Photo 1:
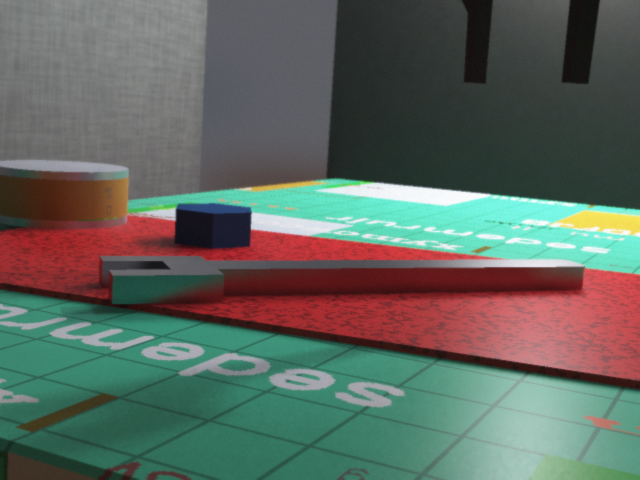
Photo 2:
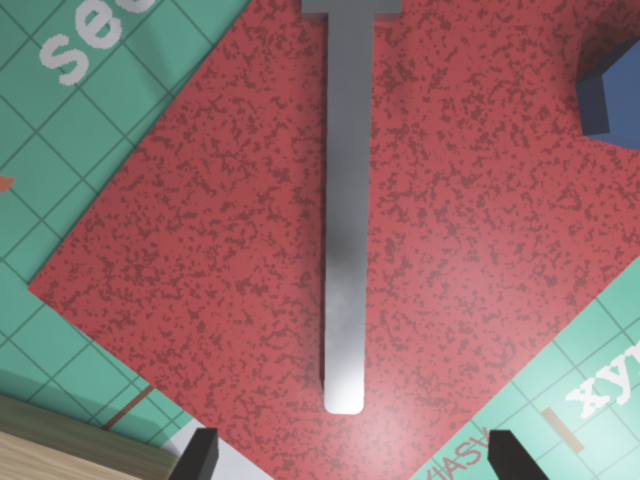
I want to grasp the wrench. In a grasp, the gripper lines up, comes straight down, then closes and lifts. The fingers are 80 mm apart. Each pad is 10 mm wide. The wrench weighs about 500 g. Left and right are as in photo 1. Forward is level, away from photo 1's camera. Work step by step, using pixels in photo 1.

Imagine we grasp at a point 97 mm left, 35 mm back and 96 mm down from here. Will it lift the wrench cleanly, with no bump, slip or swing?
Open fingertips: (279, 263) and (338, 299)
Their height above the table: 5 mm
Way in: clear.
The fingers overlap it by 7 mm from their tips.
Width at the pads: 19 mm
Once gripped, the pads press on it head-on.
Weight: about 500 g
Center of mass: (342, 276), 18 mm horizontally from the middle of where it's gripped
The pads can hold that.
Answer: Yes.
